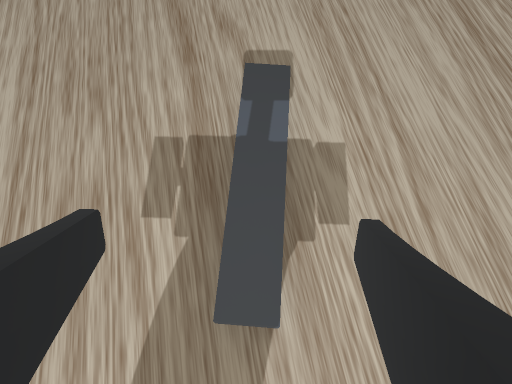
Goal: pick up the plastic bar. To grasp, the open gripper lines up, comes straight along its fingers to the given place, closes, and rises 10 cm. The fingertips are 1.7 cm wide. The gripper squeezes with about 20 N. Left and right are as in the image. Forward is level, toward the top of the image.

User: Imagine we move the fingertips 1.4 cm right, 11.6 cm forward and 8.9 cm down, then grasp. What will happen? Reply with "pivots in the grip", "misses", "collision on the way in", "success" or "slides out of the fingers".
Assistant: success

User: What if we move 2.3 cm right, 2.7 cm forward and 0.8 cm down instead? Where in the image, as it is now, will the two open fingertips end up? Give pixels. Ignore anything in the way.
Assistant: (177, 174) and (396, 182)

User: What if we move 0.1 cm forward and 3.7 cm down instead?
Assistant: (134, 254) and (334, 262)

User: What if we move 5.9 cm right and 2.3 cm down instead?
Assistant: (262, 248) and (479, 256)

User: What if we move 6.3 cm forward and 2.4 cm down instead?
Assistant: (146, 127) and (327, 134)

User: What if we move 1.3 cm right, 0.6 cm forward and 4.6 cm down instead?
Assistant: (168, 250) and (355, 257)

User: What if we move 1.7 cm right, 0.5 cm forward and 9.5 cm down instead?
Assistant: (192, 273) and (341, 279)

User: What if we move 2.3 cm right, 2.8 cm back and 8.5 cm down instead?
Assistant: (195, 329) and (362, 336)
